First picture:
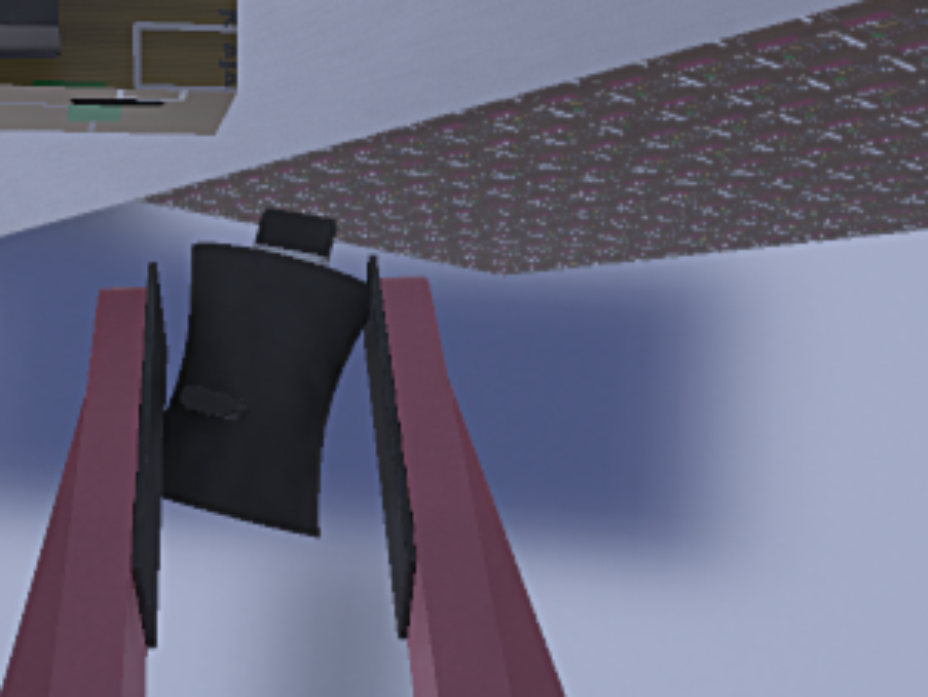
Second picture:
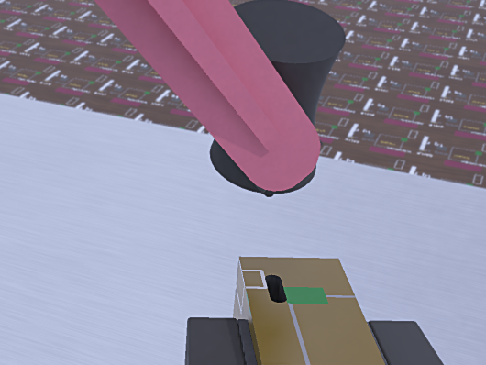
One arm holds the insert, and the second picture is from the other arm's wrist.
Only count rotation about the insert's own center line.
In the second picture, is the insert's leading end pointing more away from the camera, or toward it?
away
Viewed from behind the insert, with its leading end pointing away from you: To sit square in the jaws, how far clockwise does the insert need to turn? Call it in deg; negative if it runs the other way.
22
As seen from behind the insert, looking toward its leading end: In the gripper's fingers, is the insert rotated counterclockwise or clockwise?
counterclockwise
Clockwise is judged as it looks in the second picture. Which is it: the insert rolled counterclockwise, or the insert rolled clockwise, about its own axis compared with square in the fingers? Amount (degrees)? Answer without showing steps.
22° counterclockwise
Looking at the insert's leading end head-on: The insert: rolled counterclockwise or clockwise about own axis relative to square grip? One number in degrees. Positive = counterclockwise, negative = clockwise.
-22
